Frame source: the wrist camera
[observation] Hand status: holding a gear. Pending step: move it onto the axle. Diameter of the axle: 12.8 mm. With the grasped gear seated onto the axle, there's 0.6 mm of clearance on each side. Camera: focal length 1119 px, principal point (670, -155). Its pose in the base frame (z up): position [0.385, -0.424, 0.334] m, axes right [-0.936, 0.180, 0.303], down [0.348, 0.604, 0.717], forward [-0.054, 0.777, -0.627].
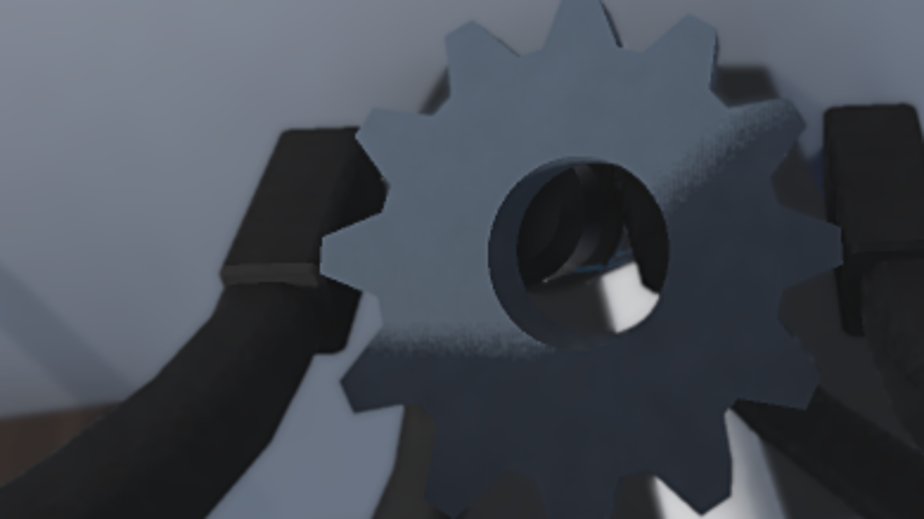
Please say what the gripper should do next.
Shift the gear 8 mm left and 3 mm up in the image. Then guide it straight on.
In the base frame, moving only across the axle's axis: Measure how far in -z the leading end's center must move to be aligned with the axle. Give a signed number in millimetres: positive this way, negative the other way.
5
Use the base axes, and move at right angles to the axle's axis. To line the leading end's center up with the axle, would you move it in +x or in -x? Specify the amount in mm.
+x, 6 mm
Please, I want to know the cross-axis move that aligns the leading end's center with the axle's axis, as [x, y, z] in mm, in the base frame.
[6.2, -1.9, -5.0]
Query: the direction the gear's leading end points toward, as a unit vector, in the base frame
[0.00, 0.94, -0.35]
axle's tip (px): (510, 211)
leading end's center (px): (596, 246)
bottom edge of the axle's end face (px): (508, 264)
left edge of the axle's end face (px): (461, 211)
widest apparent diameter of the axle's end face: 105 px
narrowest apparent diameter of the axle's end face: 97 px
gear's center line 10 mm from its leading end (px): (581, 249)
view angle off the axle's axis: 11 degrees
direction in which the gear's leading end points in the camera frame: [0.06, 0.31, 0.95]
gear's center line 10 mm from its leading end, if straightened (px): (581, 249)
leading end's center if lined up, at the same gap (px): (510, 211)
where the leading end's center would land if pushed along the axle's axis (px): (597, 246)
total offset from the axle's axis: 8 mm
